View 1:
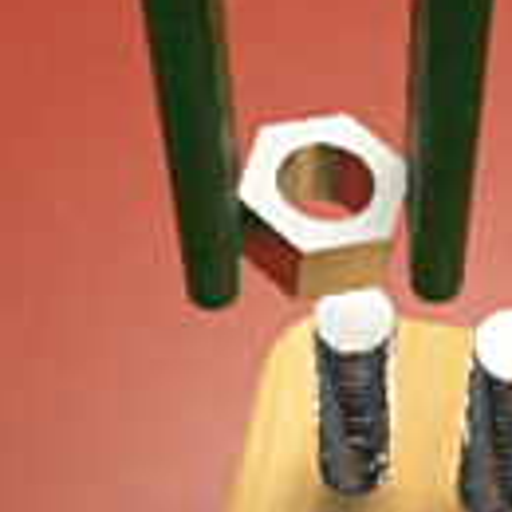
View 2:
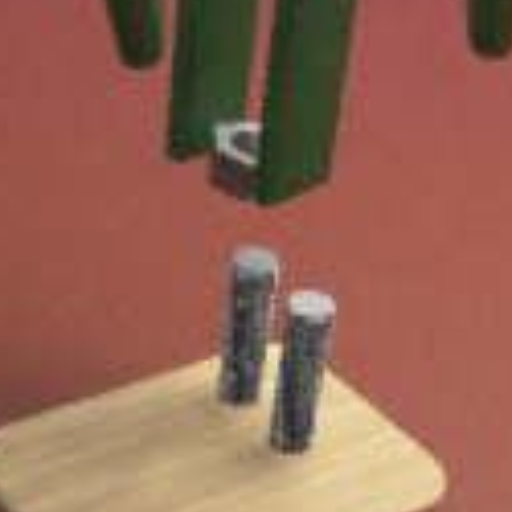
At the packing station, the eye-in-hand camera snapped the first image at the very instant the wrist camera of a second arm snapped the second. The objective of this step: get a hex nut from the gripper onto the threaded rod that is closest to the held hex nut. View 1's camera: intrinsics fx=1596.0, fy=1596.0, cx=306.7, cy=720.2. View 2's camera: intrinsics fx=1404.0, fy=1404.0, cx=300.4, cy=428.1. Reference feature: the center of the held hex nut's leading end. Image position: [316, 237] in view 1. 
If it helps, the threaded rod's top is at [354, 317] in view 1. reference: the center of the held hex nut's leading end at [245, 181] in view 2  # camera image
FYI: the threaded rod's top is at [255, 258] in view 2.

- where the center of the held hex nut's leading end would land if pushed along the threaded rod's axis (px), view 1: [319, 324]
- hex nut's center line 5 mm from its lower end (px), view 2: [253, 154]
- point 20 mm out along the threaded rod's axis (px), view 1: [355, 176]
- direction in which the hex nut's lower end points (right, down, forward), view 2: [-0.25, 0.75, 0.62]
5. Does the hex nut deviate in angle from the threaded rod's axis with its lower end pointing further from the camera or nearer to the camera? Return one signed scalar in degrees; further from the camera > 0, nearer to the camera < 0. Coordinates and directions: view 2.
2
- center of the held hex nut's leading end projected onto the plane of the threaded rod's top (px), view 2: [238, 251]
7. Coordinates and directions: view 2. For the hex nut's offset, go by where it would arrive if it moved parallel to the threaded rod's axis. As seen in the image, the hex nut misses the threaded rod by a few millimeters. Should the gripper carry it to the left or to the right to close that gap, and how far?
To the right, 3.0 mm
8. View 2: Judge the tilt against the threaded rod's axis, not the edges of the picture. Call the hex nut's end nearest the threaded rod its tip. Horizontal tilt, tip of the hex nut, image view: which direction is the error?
Left
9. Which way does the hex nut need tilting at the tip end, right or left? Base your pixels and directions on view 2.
Right
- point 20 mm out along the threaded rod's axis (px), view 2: [268, 149]
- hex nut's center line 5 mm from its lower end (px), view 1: [323, 196]
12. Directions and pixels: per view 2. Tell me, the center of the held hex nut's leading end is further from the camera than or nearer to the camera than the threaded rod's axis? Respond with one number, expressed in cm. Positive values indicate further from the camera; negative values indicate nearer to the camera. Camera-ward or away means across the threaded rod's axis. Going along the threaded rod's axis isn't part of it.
0.15
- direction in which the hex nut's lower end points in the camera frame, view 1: [-0.10, 0.39, 0.92]
